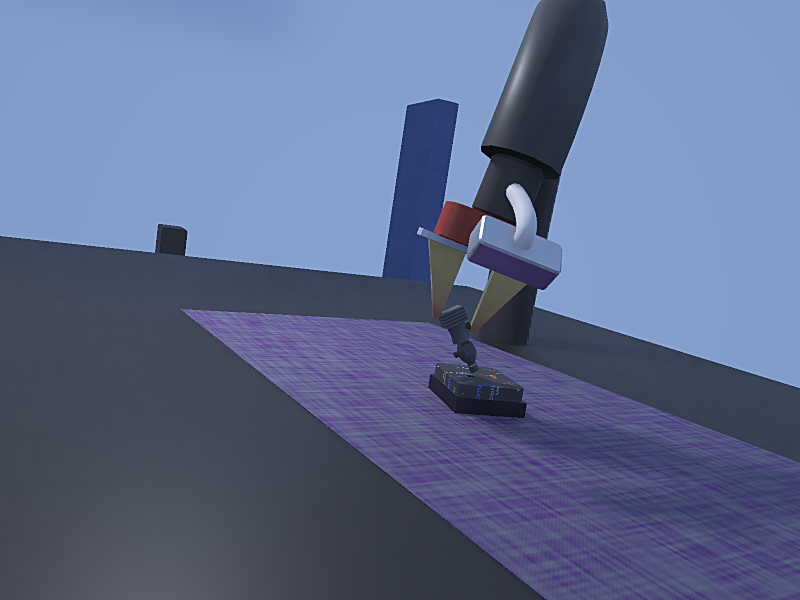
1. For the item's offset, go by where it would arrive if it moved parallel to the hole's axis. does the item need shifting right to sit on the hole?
no

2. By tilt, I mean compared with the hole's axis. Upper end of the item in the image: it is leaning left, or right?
left
